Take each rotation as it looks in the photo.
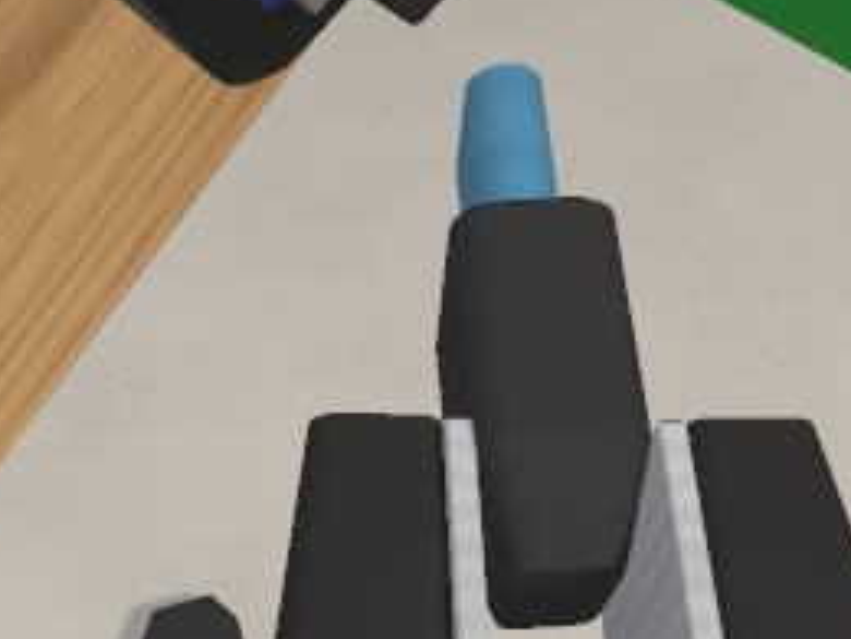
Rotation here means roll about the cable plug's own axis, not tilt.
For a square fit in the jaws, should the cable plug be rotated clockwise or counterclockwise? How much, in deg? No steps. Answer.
3° clockwise
